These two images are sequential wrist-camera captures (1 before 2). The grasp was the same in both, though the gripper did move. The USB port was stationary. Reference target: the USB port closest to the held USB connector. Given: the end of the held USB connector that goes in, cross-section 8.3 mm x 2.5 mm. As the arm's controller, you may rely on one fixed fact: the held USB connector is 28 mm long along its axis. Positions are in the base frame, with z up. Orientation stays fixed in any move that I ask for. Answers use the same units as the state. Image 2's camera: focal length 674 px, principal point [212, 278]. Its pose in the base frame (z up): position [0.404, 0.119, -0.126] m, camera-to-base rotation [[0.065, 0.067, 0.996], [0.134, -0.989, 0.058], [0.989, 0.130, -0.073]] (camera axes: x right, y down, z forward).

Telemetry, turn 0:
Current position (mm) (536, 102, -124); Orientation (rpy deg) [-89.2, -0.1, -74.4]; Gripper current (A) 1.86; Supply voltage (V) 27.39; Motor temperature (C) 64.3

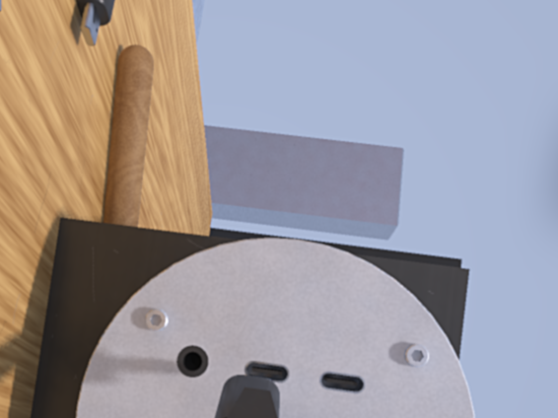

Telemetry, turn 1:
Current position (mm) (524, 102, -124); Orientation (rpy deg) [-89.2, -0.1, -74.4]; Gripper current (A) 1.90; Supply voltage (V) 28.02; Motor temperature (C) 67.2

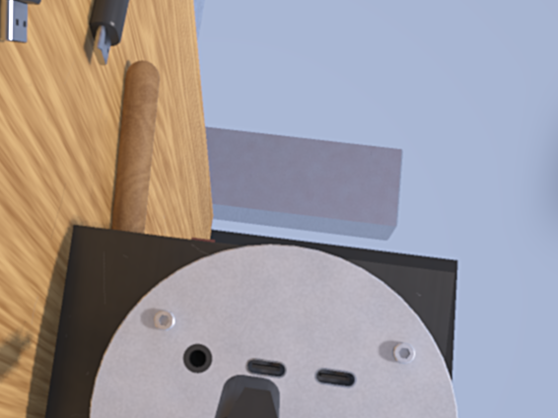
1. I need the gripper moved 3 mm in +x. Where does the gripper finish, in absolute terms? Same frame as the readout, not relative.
(527, 102, -124)
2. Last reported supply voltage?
28.02 V
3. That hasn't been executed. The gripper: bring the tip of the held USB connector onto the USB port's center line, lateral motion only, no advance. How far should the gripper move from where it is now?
(0, 2, 3)
